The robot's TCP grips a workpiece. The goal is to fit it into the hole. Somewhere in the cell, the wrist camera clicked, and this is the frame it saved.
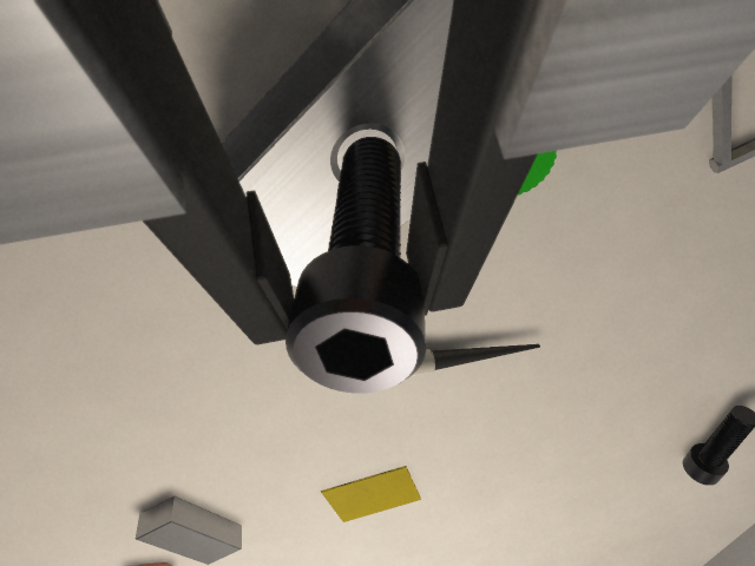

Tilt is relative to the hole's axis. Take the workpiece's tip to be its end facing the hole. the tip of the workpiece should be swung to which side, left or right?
left

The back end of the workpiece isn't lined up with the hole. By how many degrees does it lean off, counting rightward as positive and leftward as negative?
-12°

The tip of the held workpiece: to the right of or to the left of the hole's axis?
Right

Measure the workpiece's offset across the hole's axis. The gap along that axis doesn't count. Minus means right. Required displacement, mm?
0.8 mm

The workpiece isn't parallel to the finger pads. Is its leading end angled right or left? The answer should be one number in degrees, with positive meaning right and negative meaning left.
12

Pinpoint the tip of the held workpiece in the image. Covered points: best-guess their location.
(372, 162)

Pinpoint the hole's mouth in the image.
(367, 159)

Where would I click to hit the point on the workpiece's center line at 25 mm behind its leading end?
(367, 215)

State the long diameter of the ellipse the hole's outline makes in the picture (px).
61

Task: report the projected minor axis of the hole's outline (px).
54

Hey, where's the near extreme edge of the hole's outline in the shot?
(358, 132)

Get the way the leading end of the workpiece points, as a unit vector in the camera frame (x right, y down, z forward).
[0.04, -0.67, 0.74]

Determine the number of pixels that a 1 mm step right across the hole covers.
3.7

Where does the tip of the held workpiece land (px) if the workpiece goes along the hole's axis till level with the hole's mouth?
(371, 159)

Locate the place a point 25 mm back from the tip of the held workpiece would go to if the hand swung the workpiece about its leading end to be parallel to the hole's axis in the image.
(389, 213)

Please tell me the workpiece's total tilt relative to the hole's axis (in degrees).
12

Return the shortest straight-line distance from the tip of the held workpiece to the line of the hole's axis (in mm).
0.9
